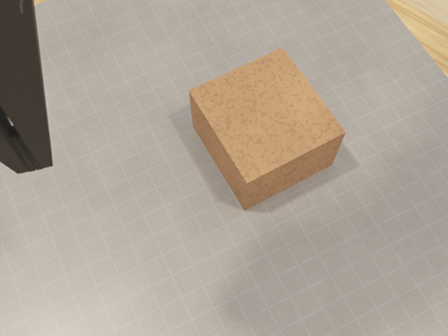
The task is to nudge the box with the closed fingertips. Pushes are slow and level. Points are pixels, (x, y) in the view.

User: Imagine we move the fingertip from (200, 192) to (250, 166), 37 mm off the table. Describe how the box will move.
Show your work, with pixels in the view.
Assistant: In the view, it goes mostly right.
The center of mass is at (263, 129). Projected to the push's height, it's at (264, 121).
The push's line passes below the center of mass.
Pushing right, below the center of mass, turns it counterclockwise.
Answer: It slides, and turns counterclockwise by about 15° (seen from above).
